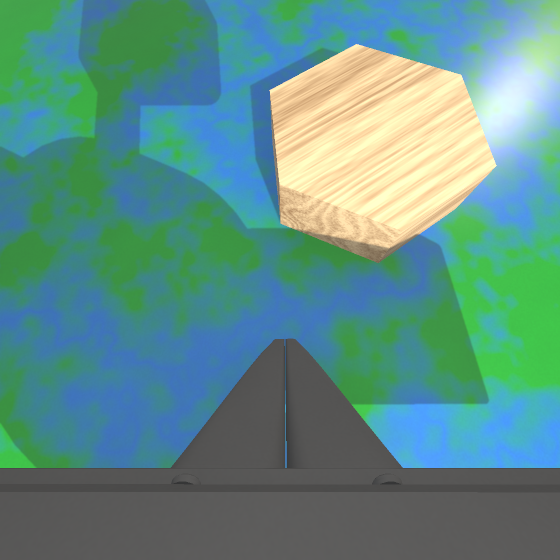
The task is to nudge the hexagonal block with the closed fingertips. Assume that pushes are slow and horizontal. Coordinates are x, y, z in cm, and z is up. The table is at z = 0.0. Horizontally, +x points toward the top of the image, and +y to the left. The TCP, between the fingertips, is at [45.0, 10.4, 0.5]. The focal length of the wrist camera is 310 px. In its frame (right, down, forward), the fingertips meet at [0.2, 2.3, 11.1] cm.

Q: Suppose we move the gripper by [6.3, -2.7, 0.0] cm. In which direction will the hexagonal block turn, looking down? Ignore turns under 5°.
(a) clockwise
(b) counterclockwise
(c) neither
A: c
